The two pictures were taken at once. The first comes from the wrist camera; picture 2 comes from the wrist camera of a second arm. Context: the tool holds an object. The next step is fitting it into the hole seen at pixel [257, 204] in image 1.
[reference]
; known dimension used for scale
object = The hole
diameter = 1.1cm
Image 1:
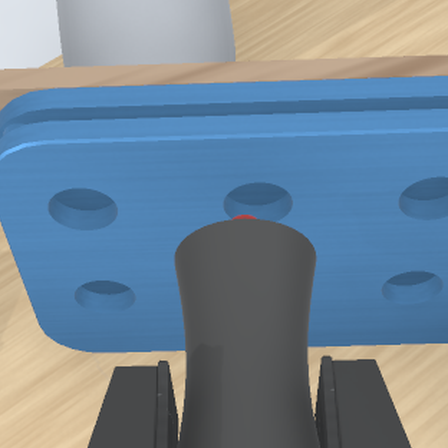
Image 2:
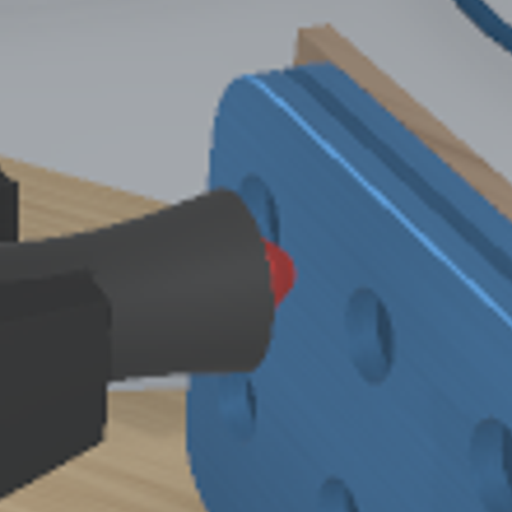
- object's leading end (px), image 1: (244, 223)
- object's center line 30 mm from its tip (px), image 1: (247, 412)
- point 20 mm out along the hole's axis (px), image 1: (262, 312)
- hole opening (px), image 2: (369, 336)
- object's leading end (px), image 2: (286, 270)
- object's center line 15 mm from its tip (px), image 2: (161, 295)
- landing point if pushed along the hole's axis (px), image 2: (370, 253)
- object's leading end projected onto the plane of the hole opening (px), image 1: (242, 167)
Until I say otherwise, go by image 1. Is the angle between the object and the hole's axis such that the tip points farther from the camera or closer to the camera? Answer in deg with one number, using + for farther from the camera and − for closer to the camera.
-0.2
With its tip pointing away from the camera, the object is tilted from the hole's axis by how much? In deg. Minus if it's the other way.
-0.2
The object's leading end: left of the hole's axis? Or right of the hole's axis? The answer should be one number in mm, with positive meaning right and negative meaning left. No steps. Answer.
-2.1
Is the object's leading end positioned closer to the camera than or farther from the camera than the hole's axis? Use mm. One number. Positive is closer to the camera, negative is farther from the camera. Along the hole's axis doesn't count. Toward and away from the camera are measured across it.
9.3
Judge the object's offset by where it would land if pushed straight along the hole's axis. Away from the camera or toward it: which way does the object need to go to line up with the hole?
away
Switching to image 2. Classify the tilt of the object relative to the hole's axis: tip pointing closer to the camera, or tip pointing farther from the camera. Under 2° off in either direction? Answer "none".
none
